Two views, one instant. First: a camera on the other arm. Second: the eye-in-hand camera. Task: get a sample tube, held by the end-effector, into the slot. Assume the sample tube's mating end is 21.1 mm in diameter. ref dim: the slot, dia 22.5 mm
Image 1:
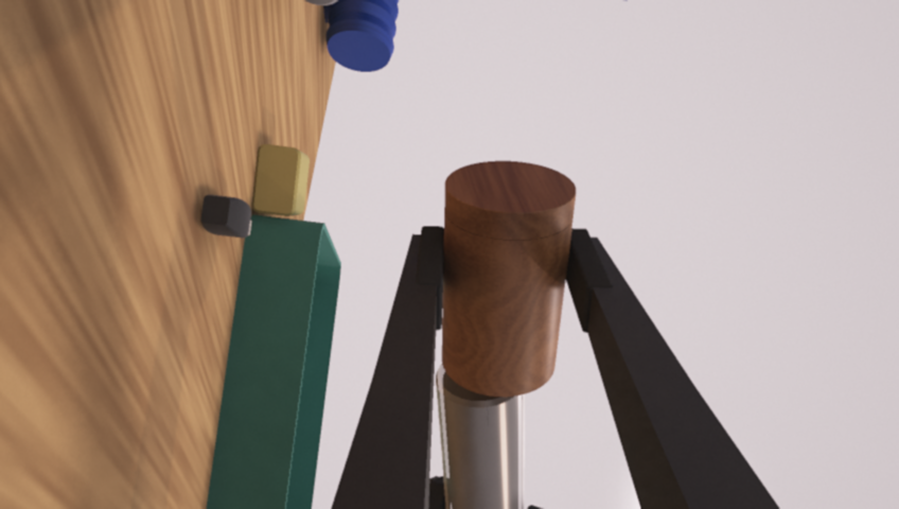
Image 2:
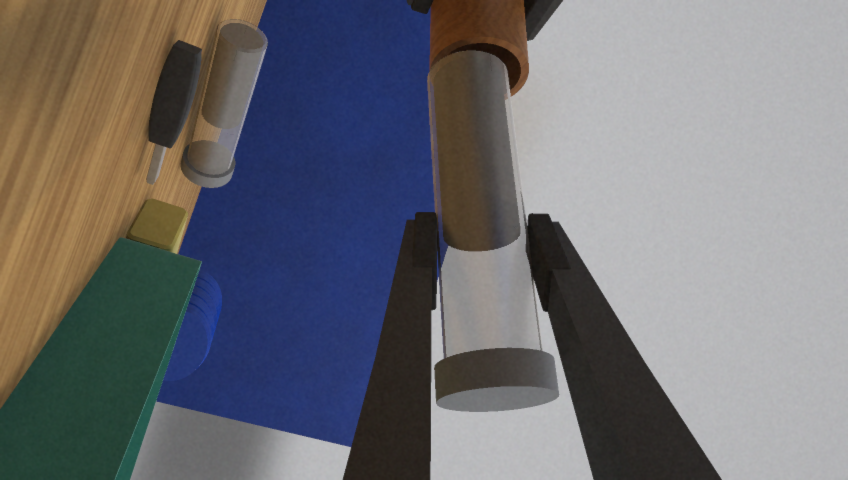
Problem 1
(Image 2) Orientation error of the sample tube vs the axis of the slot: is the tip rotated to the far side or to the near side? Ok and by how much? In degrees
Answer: near side, 3 deg

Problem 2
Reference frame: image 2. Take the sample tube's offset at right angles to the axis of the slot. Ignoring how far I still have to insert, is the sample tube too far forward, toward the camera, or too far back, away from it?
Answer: It's too far forward.

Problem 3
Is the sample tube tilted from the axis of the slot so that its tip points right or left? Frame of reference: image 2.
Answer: left
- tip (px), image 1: (479, 373)
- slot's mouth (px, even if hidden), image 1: (498, 358)
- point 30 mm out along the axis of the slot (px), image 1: (491, 452)
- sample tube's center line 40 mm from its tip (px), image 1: (484, 489)
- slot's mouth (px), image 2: (479, 73)
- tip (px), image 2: (467, 75)
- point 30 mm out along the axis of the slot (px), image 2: (481, 166)
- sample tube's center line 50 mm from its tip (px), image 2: (483, 248)
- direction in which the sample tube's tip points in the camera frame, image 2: [-0.05, -0.90, 0.43]
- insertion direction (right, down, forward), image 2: [0.02, -0.88, 0.47]
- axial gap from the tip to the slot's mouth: 3.2 mm
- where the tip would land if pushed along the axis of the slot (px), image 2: (466, 66)
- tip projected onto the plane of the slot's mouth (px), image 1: (480, 362)

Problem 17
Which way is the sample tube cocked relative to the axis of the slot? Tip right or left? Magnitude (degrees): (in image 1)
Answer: left, 4 deg

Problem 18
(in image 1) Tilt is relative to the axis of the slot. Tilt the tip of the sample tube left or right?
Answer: Right
